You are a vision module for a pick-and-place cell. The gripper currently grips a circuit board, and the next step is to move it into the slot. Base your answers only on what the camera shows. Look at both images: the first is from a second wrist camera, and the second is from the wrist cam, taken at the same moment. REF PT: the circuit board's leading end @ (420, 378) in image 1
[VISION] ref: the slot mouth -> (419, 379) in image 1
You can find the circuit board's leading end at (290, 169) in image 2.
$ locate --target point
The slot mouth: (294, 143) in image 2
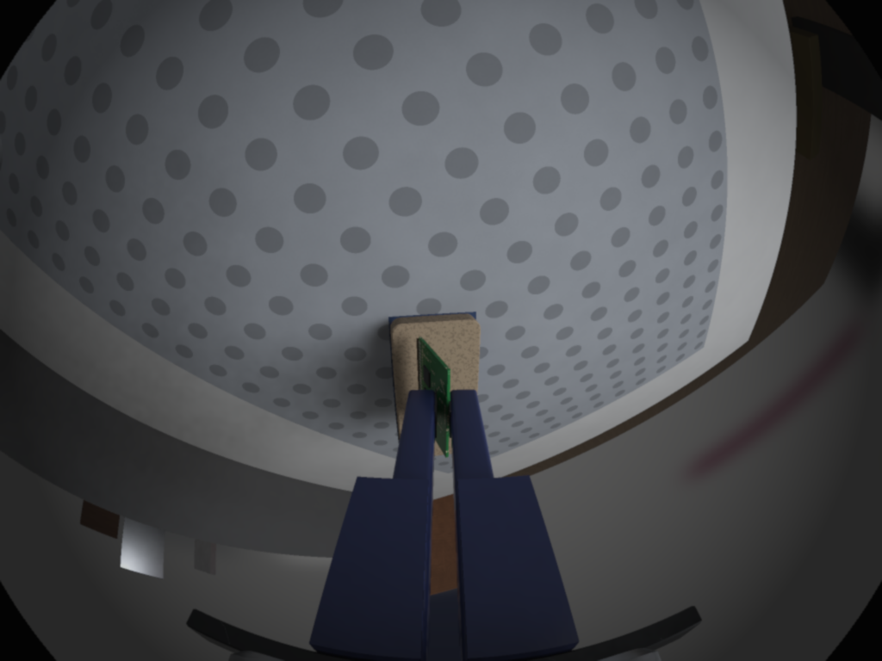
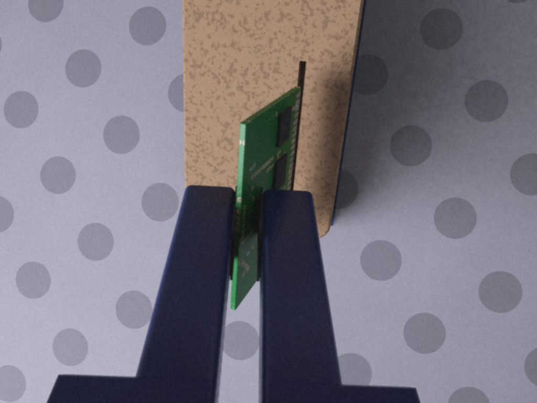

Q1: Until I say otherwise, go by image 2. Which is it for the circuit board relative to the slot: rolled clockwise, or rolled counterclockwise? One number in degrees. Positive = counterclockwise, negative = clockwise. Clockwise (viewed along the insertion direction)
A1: 0
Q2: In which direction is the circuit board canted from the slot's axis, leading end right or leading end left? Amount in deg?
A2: right, 12°
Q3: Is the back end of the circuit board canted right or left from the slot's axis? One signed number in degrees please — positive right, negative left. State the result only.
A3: -12
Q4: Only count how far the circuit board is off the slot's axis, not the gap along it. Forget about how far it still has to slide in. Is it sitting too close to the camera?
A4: No
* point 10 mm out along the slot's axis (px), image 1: (421, 387)
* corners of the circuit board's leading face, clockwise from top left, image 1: (418, 337), (421, 337), (423, 414), (420, 414)
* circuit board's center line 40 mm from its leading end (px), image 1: (448, 418)
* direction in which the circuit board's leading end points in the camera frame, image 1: [-0.37, -0.34, 0.86]
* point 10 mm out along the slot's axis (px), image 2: (290, 155)
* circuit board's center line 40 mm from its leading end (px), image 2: (237, 224)
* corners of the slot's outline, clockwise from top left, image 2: (299, 61), (306, 62), (290, 214), (285, 213)
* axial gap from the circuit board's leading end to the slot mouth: 9 mm
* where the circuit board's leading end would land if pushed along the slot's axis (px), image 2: (293, 158)
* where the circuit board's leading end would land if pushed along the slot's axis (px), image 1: (418, 371)
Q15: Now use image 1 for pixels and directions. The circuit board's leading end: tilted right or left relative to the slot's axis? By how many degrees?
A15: left, 11°
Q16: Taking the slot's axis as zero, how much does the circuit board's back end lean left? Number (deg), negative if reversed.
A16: -11
